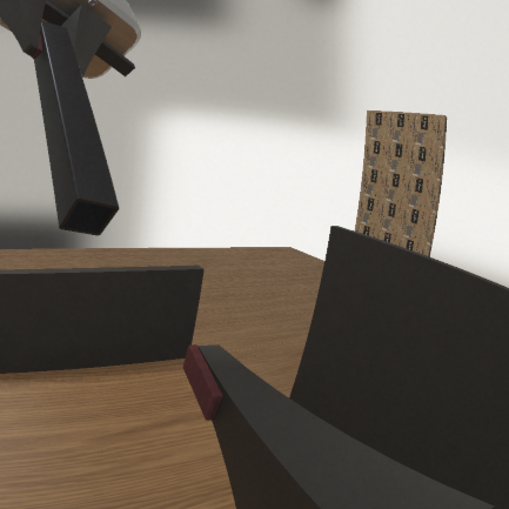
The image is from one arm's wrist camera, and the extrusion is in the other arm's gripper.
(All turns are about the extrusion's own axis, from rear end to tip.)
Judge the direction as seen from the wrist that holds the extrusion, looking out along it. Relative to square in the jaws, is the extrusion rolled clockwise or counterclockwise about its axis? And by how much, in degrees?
Clockwise, 18°

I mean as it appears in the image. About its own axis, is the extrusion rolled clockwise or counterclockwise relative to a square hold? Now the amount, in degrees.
Counterclockwise, 18°

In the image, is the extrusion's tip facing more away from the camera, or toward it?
Toward
